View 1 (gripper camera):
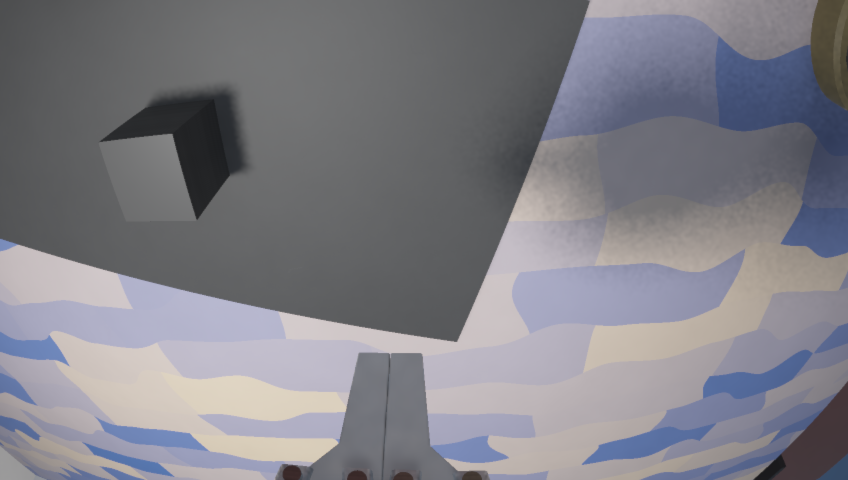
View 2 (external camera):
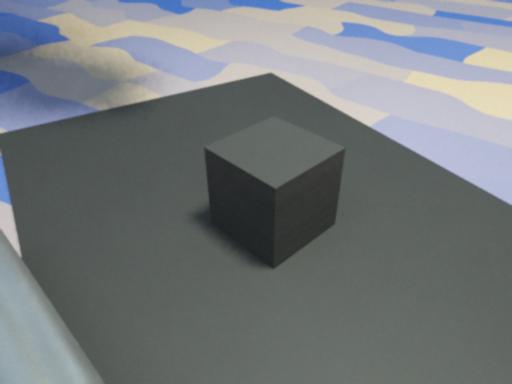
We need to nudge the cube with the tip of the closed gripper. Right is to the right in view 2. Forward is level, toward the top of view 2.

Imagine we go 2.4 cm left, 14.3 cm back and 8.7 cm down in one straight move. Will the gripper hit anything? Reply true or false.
false
